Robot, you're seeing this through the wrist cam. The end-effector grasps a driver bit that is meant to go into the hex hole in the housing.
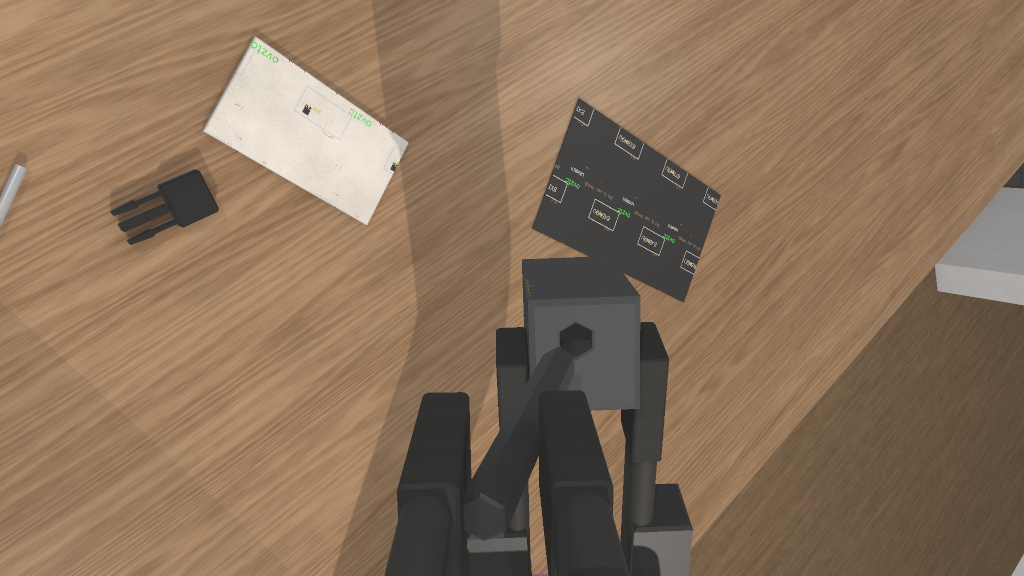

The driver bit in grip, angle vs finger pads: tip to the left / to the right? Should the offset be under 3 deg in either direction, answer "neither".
right
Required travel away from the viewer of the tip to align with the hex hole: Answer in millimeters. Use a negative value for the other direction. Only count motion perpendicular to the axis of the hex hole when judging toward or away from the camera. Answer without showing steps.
-0.5
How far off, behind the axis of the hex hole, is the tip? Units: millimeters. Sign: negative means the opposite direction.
+0.5
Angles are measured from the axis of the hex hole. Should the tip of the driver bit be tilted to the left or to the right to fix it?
The tip should be tilted to the left.
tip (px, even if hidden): [559, 362]
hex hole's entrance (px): [576, 340]
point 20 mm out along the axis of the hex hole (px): [585, 369]
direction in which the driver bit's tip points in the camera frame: [0.24, -0.27, 0.93]
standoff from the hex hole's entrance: 10.5 mm
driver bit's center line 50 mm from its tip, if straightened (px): [583, 466]
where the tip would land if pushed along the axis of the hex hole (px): [555, 348]
